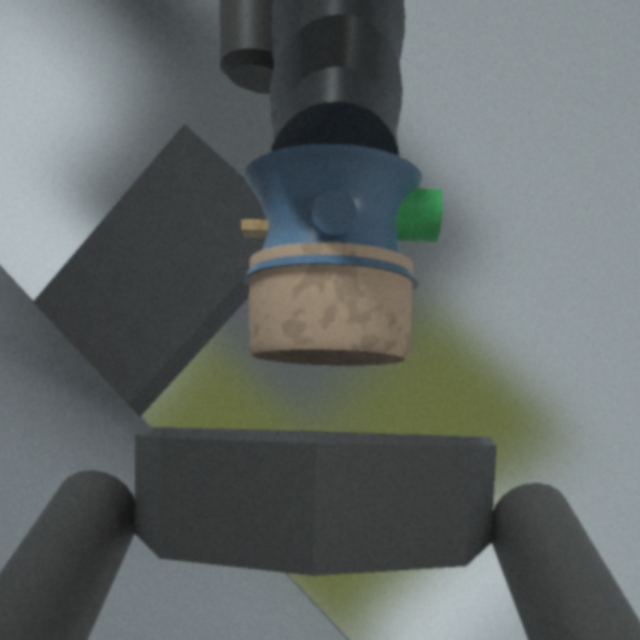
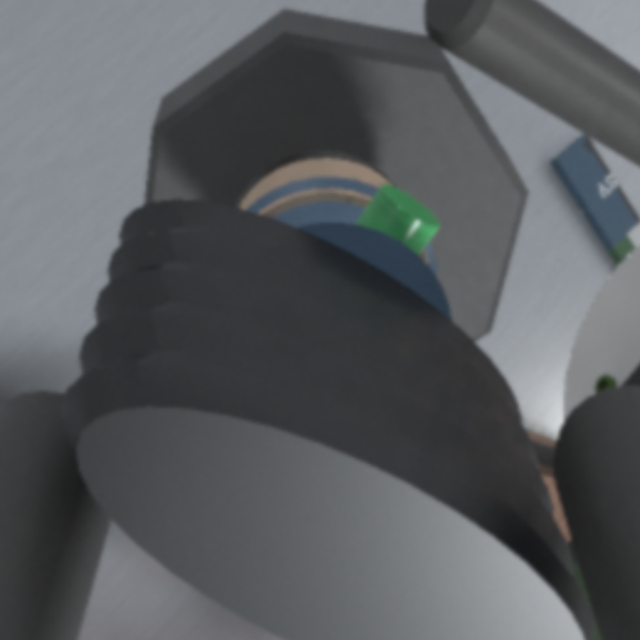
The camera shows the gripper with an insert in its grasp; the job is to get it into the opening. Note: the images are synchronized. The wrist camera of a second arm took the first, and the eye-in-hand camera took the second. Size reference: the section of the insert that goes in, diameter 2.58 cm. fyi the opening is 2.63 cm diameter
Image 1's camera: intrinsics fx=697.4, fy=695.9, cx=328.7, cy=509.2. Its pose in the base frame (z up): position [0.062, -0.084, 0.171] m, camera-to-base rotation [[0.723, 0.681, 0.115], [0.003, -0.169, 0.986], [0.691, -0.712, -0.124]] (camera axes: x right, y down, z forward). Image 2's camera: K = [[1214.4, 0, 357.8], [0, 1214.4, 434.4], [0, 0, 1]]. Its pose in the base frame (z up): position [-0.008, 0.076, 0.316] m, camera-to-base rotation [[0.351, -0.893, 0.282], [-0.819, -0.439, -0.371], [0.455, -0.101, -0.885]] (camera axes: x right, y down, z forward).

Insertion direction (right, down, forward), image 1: [-0.03, 0.99, 0.11]
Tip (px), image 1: (328, 358)
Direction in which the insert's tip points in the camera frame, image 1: [-0.03, 0.99, 0.11]
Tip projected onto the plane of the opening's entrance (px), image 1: (326, 431)
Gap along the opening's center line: 0.0118 m
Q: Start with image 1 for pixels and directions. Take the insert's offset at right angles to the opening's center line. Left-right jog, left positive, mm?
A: 2.7 mm
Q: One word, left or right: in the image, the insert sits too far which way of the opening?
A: right
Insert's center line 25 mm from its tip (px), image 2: (330, 330)
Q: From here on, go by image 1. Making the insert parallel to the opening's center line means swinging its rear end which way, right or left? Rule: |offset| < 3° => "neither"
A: neither
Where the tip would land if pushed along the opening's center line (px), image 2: (321, 220)
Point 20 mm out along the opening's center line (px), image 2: (325, 297)
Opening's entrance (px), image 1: (310, 431)
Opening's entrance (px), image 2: (321, 241)
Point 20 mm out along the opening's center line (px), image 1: (313, 303)
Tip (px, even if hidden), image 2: (324, 250)
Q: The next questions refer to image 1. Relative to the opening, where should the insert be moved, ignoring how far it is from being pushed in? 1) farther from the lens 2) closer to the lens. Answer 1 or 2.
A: 2
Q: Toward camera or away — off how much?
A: 1.6 mm away from the camera.
